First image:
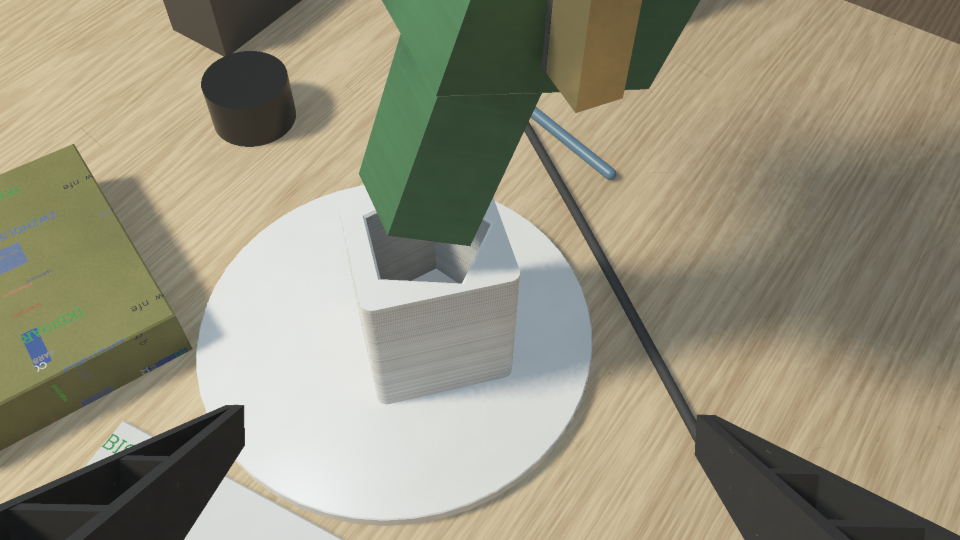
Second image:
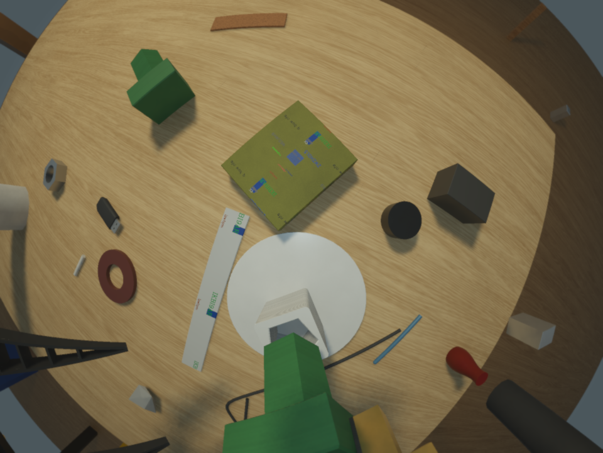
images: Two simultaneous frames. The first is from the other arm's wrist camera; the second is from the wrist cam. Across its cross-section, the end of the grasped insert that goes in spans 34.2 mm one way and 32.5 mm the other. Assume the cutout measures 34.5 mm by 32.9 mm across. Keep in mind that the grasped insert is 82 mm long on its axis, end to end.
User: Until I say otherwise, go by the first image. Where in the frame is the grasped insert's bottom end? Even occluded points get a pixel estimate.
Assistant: [424, 201]
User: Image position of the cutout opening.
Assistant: [426, 235]
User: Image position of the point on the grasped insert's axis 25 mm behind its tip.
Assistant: [452, 128]
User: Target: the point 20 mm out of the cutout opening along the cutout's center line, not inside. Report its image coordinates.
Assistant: [423, 186]
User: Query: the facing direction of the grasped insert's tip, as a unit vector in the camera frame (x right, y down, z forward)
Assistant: [-0.31, 0.63, 0.71]
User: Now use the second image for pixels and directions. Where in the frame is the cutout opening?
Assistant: [291, 342]
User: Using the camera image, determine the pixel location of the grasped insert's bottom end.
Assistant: [290, 351]
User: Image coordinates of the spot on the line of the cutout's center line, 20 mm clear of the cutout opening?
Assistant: [290, 356]
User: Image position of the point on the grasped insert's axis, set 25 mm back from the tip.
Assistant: [294, 381]
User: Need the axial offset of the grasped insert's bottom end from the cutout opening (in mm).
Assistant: 14.3
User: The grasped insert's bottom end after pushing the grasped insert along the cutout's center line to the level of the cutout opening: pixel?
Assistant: [291, 342]
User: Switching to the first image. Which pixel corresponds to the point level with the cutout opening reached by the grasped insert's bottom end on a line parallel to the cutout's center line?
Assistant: [426, 235]
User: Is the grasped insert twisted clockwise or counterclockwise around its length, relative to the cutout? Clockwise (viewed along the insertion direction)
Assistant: counterclockwise
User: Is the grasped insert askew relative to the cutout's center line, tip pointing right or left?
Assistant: left
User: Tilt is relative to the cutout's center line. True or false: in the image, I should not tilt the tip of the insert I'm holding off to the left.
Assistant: True
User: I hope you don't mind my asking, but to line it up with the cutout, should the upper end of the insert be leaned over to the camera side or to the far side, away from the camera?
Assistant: Camera side
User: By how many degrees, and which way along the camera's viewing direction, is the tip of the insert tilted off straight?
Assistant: 4° toward the camera
